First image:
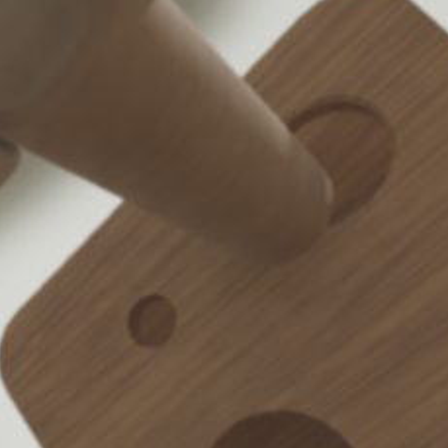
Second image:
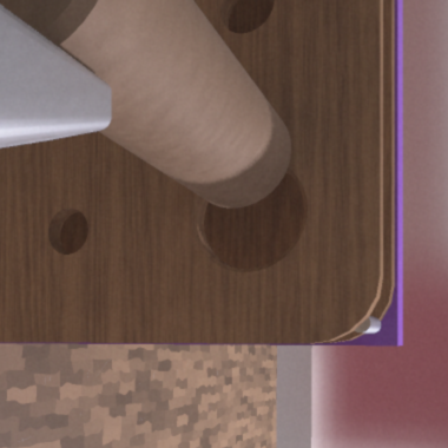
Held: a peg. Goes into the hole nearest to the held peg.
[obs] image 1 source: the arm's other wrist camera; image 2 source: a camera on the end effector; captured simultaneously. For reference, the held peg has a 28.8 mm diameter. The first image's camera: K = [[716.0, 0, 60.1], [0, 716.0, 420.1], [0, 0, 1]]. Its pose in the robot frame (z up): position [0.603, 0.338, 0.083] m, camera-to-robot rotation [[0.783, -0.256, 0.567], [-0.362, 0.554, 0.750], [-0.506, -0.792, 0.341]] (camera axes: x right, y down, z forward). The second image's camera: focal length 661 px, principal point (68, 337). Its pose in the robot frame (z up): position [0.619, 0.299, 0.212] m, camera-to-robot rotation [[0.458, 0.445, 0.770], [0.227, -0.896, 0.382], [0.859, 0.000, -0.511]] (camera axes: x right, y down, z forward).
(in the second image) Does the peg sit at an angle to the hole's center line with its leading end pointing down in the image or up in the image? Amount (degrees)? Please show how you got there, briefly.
Leading end at (239, 158)
50 mm back along its center line: (172, 96)
If it were straight, that would be at (172, 104)
The difference has a component of 7.8 px up in the image
At about 4.67 px/mm, that's 7.8 / 4.67 = 1.7 mm
Its back end leans asin(1.7 / 50) = 2° that way, so its leading end points down in the image
=> Down, 2°

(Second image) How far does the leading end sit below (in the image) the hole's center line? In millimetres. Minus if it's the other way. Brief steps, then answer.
Leading end at (239, 158), hole at (246, 214)
Gap along the axis ≈ 1.8 mm
Pushed straight in, it lands at (241, 159)
Its miss has a component of 55.1 px up in the image
Scale that way ≈ 3.56 px/mm
Offset = 55.1 / 3.56 = 15.5 mm
=> -15.5
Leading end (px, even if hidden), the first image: (275, 210)
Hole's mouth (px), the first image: (324, 162)
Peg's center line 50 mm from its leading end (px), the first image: (194, 149)
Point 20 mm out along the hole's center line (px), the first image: (303, 133)
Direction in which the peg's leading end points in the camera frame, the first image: [0.56, 0.00, 0.83]
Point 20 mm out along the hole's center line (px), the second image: (225, 201)
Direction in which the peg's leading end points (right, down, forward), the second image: [0.51, 0.03, 0.86]
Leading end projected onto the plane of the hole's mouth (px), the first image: (277, 212)
